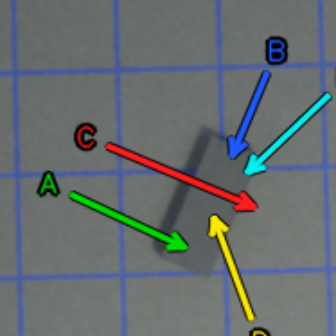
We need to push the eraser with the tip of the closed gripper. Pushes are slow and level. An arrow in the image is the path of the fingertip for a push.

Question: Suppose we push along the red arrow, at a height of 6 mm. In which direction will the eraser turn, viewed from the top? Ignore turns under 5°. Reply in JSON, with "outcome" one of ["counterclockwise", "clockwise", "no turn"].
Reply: {"outcome": "clockwise"}
